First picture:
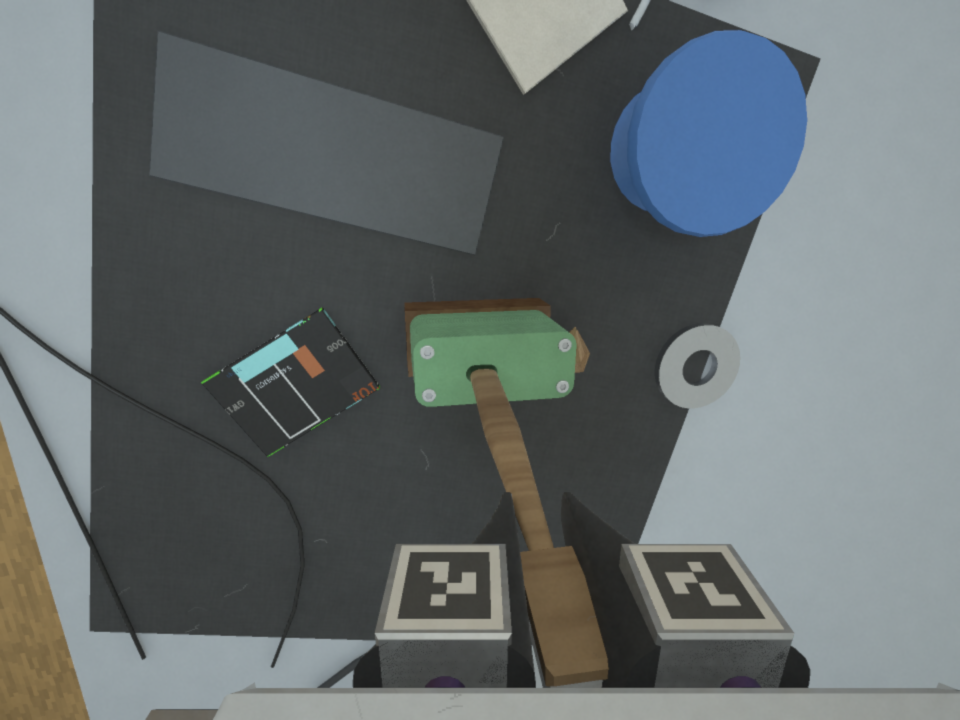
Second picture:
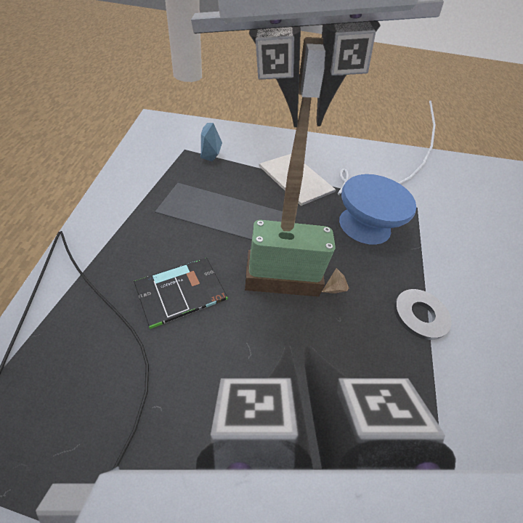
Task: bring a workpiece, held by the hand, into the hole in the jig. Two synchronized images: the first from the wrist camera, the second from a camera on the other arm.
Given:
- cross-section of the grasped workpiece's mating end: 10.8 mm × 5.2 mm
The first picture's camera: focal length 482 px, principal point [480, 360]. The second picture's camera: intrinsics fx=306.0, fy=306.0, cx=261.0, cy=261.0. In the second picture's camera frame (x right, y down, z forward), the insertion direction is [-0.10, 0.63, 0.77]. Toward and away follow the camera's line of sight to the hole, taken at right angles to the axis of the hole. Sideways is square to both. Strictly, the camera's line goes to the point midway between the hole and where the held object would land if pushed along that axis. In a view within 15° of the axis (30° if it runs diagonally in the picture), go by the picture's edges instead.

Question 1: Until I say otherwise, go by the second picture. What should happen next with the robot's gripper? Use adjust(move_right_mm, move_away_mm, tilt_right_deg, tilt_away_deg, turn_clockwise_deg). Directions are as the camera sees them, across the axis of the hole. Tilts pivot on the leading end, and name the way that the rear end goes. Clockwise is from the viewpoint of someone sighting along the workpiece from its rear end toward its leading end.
adjust(0.9, -1.8, 3, 1, 3)
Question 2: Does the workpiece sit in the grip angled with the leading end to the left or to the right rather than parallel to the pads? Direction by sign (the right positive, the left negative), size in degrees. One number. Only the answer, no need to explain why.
-6
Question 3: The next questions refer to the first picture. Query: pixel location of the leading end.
[482, 373]
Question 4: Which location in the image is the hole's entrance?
[481, 373]
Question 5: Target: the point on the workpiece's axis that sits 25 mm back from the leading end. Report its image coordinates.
[490, 396]
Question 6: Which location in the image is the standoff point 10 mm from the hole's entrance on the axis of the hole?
[486, 382]
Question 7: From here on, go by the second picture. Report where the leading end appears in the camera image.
[286, 230]
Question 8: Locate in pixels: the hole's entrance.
[286, 235]
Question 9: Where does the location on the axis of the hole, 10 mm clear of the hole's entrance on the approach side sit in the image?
[288, 227]
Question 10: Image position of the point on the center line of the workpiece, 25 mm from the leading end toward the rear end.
[290, 206]
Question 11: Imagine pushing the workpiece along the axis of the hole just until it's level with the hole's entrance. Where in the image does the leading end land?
[285, 234]
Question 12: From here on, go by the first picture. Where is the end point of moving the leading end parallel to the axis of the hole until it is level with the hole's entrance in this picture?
[480, 369]
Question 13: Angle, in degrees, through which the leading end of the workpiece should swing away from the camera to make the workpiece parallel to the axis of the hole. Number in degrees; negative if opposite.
-2
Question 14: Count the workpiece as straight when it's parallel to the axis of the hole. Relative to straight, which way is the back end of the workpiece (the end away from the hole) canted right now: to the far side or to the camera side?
Camera side
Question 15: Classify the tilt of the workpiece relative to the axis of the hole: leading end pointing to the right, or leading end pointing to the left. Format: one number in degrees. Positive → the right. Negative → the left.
3
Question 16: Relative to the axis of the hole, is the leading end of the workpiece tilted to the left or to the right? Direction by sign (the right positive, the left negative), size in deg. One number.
3
